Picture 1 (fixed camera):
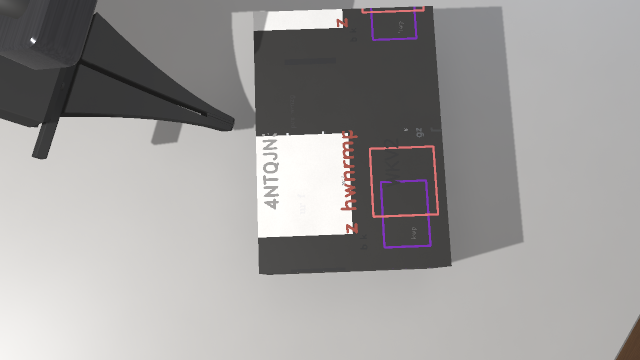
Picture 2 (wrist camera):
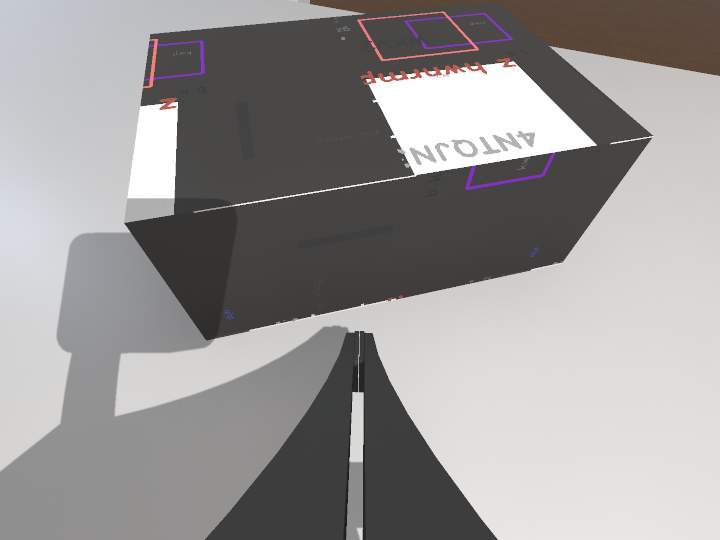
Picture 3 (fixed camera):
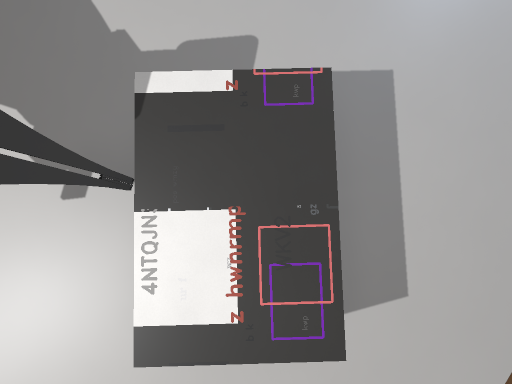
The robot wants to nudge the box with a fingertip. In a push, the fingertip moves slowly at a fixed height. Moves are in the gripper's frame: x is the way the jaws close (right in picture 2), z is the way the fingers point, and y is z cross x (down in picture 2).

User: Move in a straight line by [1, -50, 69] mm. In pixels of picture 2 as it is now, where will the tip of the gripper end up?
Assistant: [365, 184]

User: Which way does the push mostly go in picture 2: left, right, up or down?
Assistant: up

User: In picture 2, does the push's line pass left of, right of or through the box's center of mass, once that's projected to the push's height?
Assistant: Through it

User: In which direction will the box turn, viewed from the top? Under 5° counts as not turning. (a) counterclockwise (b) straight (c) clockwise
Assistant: b
